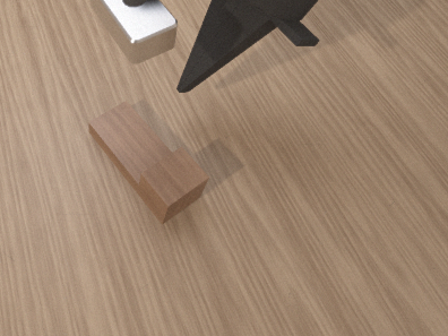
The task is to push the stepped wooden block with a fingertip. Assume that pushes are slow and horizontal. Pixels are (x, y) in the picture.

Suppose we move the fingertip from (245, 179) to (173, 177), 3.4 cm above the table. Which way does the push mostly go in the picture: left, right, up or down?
left

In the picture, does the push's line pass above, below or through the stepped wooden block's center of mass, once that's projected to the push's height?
Below it

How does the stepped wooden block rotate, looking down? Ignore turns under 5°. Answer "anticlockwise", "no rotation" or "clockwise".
clockwise
